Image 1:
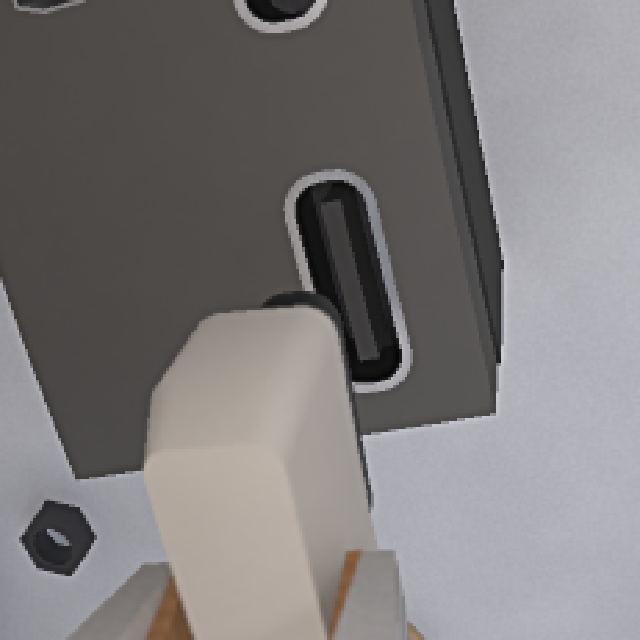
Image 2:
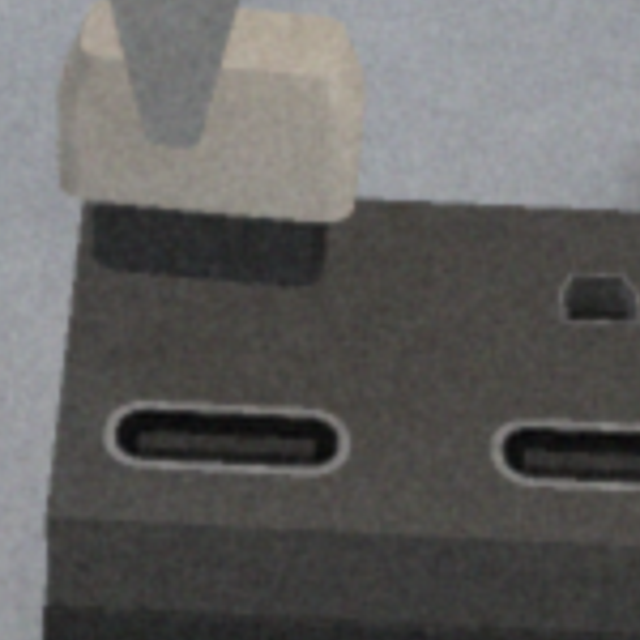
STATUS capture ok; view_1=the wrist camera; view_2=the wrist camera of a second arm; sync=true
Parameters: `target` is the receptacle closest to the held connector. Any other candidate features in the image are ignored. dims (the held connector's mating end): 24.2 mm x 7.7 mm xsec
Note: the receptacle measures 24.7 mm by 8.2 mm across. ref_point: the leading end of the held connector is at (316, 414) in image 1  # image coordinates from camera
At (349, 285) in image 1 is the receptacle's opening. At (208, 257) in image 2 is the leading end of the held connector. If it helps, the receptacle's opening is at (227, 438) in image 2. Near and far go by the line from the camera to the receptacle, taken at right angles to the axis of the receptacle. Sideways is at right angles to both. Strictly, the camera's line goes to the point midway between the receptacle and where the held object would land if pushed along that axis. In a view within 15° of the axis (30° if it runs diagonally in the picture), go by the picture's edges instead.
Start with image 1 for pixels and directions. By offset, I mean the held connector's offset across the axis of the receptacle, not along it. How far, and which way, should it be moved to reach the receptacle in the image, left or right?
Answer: 1.6 mm left
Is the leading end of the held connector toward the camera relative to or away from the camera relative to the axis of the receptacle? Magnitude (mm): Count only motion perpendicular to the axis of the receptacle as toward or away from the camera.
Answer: away, 2.3 mm
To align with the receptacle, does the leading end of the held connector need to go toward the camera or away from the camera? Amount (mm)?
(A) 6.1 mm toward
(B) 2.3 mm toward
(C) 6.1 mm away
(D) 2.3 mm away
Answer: B
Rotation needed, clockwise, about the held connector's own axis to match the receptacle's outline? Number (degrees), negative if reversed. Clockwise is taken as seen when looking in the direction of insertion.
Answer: -5
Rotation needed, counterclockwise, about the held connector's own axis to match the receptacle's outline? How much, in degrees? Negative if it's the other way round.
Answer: 5
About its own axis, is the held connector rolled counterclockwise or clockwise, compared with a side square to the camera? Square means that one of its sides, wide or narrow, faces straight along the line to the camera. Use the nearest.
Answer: counterclockwise
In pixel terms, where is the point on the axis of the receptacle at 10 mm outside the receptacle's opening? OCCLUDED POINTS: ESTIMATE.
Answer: (335, 319)
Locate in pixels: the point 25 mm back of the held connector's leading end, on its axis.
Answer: (257, 580)
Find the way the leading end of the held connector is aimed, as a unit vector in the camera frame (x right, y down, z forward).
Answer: [-0.03, -0.42, 0.91]
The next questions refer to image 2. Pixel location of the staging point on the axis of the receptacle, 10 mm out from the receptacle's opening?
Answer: (229, 372)
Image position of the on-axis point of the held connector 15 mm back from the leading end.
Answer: (210, 141)
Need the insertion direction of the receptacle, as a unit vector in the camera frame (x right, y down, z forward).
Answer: [-0.02, 0.71, 0.70]
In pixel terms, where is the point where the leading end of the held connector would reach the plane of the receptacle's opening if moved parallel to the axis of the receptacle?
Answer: (202, 437)
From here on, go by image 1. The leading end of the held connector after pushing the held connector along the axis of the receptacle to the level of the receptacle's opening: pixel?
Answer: (355, 307)
